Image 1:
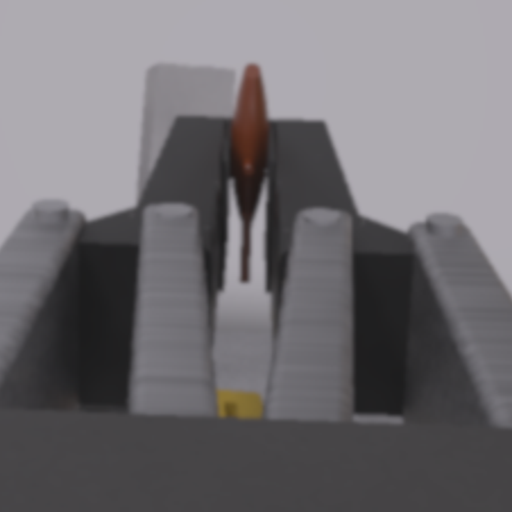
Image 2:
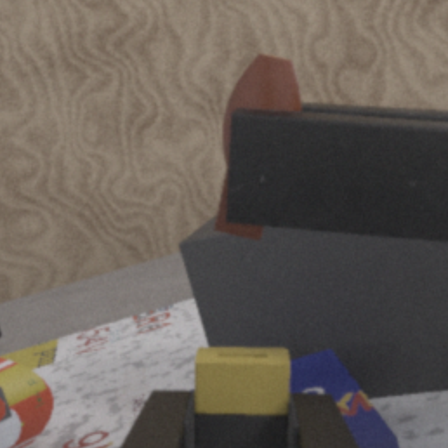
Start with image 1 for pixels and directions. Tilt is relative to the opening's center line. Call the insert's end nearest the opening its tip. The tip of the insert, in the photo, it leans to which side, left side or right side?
right
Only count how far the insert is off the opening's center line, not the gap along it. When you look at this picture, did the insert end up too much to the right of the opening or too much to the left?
left
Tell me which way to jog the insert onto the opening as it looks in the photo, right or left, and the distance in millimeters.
Right, 1.5 millimeters
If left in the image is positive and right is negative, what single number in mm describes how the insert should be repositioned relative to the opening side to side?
-1.5 mm
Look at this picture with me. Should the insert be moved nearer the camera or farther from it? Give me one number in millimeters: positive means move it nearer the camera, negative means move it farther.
+1.4 mm
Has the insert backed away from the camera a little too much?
Yes
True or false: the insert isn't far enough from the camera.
False
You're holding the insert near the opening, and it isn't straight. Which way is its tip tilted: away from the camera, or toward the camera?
away
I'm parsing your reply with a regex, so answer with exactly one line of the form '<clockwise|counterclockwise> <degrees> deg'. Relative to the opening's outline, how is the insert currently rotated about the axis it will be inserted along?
clockwise 5 deg
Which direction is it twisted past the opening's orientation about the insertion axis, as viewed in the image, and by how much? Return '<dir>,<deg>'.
clockwise,5
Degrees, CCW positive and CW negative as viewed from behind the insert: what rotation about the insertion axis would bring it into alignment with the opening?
5°
